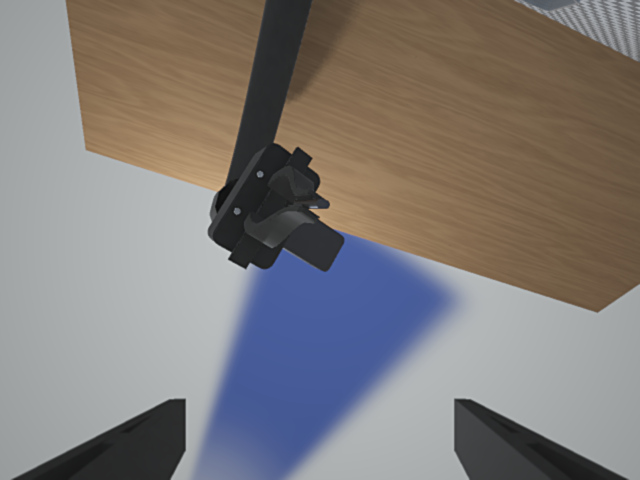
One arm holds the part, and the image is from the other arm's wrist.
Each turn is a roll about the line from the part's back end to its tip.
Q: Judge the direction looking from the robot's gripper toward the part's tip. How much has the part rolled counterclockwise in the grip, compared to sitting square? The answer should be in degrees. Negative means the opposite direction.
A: -27
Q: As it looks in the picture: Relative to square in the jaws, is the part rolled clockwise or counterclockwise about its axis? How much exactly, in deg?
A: 27 deg counterclockwise
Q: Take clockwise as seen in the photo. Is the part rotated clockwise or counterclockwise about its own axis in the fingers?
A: Counterclockwise
